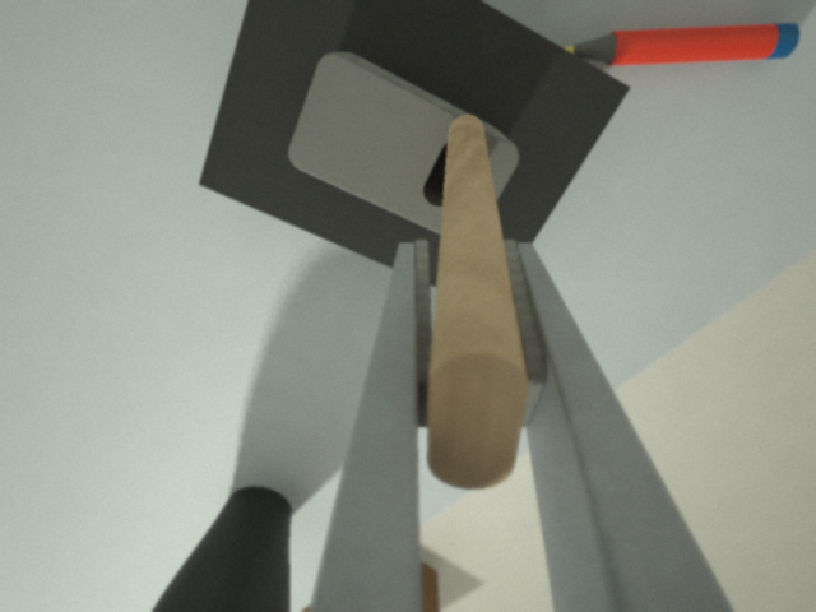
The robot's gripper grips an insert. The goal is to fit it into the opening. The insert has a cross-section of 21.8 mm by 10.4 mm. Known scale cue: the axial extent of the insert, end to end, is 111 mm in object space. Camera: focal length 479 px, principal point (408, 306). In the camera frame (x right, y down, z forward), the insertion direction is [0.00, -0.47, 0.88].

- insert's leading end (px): (465, 152)
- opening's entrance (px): (448, 173)
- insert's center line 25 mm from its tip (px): (465, 179)
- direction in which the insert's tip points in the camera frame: [0.09, -0.55, 0.83]
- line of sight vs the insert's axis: 15 deg
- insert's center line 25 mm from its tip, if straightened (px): (475, 170)
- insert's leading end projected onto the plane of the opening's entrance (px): (464, 151)
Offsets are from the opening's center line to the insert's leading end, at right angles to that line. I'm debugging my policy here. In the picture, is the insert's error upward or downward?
Upward
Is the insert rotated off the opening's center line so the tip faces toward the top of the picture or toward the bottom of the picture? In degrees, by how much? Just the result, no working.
5 deg up
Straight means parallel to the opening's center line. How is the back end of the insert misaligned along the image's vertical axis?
Tilted down
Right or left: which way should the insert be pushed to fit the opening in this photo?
It should be pushed to the left.
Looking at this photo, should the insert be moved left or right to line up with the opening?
It should be moved left.
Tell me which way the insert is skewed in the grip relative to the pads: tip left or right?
right
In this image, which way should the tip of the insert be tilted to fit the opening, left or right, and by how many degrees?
Left, 5 degrees
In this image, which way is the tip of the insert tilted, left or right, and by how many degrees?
Right, 5 degrees
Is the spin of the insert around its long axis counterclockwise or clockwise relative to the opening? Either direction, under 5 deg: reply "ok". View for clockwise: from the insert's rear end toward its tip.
counterclockwise
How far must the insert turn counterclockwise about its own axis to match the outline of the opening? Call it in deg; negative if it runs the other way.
-25
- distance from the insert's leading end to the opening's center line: 8.3 mm
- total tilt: 7 deg
